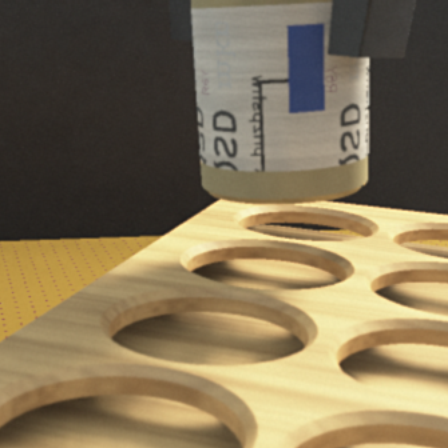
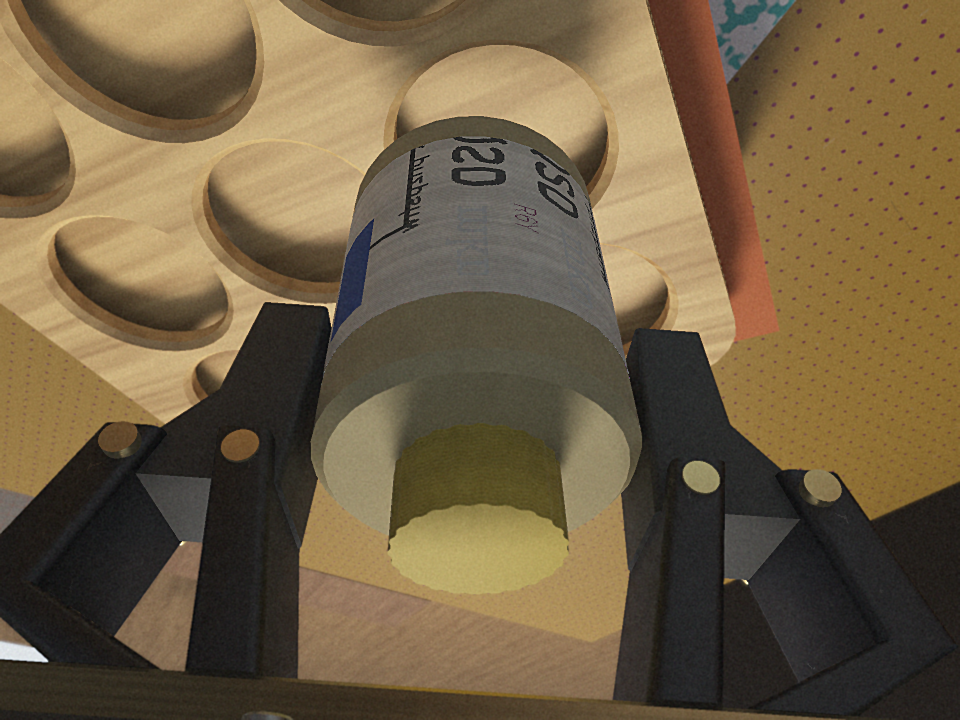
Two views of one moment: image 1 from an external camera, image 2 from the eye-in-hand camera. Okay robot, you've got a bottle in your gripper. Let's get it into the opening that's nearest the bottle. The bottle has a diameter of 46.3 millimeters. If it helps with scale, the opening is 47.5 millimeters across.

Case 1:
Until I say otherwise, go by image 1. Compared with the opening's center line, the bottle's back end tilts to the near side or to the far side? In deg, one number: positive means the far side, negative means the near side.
-1

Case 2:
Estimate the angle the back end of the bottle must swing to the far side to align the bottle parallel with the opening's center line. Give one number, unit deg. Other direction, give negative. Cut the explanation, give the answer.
1

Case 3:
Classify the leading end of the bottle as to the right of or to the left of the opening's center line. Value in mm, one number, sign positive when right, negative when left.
3.4

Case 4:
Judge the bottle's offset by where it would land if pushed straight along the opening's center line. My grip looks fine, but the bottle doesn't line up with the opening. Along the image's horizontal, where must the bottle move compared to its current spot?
To the left of it.

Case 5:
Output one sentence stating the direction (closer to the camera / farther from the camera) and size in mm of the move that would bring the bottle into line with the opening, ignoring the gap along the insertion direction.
Move it 3.1 mm farther from the camera.

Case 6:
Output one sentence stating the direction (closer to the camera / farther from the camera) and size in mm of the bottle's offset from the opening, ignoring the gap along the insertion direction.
The bottle is 3.1 mm closer to the camera.
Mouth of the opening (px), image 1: (267, 262)
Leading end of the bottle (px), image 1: (284, 187)
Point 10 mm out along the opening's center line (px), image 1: (269, 229)
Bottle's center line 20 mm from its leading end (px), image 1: (282, 115)
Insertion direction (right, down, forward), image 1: [-0.05, 0.93, 0.35]
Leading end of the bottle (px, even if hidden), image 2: (473, 221)
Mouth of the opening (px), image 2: (500, 155)
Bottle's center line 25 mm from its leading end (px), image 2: (474, 304)
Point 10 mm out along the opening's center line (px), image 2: (498, 183)
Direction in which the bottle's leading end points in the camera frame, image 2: [-0.02, -0.72, 0.69]
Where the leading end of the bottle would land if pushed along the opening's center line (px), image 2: (479, 153)
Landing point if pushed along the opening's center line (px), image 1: (278, 265)
